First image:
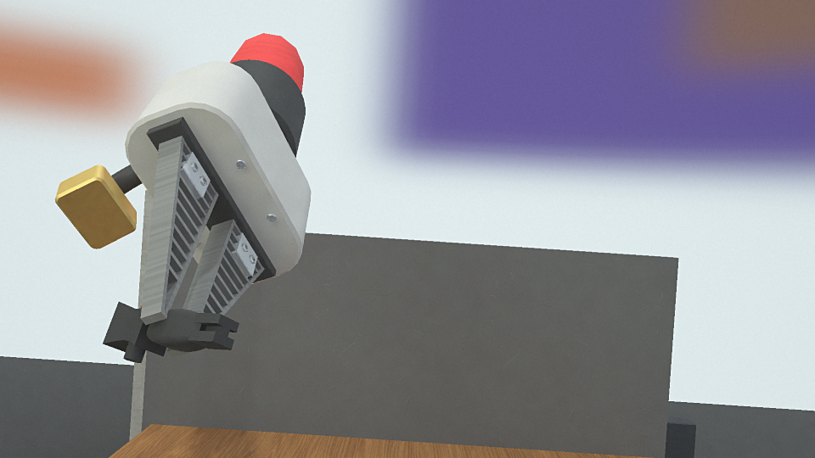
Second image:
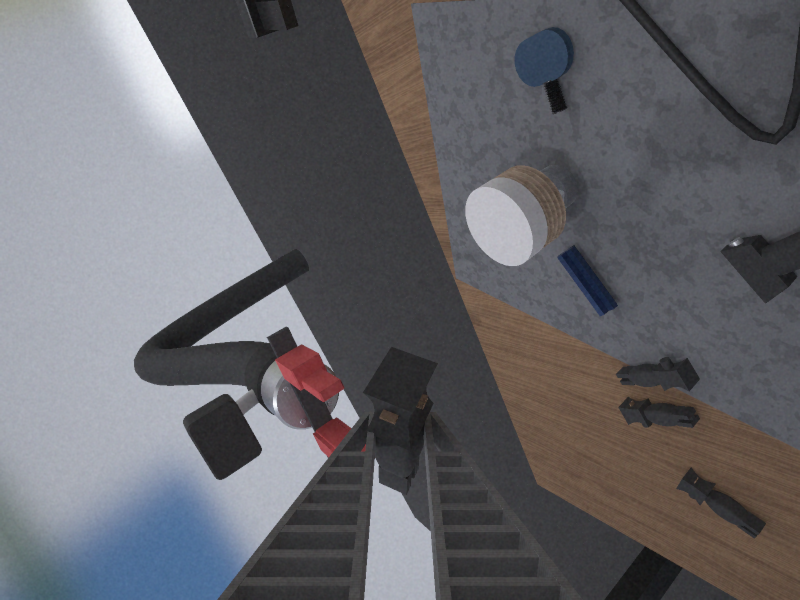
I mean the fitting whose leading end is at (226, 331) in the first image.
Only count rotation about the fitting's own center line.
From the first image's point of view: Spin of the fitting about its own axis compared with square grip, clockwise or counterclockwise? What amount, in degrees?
Counterclockwise, 25 degrees
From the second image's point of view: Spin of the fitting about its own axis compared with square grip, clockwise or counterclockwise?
Clockwise
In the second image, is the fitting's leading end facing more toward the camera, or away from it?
Away
